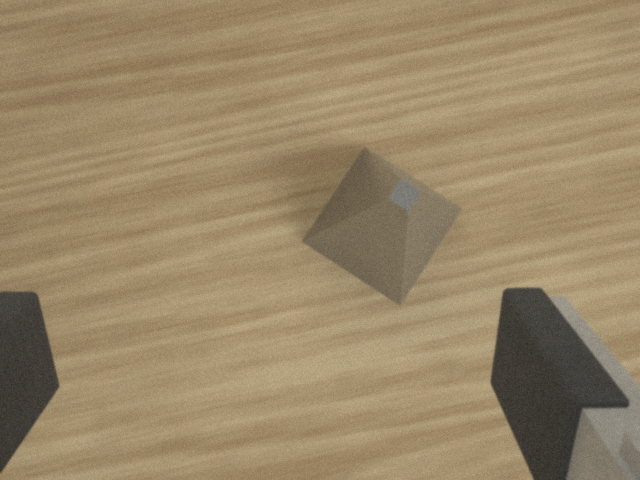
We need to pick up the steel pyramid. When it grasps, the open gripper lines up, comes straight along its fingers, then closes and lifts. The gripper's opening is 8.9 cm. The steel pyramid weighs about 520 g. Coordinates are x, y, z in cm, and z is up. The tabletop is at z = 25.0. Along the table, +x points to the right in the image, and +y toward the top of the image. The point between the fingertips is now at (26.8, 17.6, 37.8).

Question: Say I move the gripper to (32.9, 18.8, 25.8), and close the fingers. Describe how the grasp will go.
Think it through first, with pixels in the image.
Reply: Open fingertips: (339, 293) and (553, 291)
Their height above the table: 0.8 cm
Way in: clear.
The fingers overlap it by 0.8 cm from their tips.
They only catch its edge, so the first finger pushes it aside.
Answer: A finger catches its edge, and pushes it aside.
